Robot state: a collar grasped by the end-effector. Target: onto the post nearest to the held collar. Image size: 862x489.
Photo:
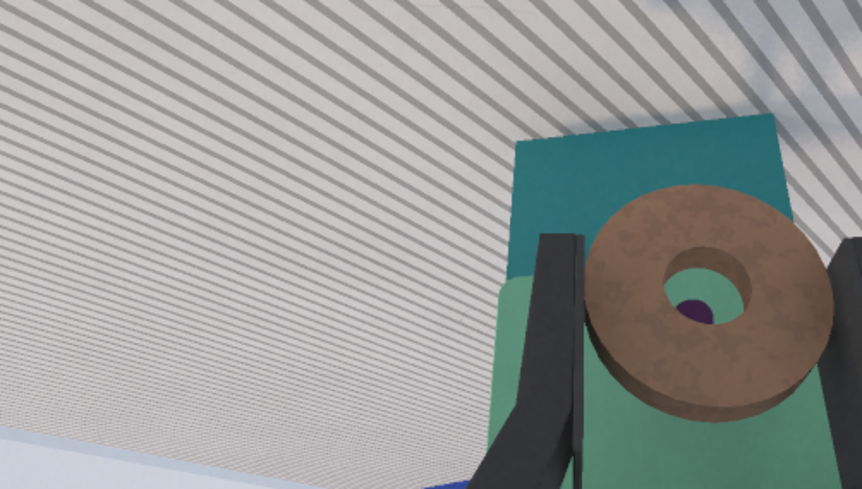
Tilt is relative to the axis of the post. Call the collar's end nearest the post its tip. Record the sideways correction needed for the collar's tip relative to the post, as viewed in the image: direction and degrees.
Right, 11°

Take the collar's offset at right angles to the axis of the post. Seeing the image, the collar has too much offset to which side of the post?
The right

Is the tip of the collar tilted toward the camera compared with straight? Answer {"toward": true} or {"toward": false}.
{"toward": true}

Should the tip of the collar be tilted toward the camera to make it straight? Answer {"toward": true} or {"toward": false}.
{"toward": false}
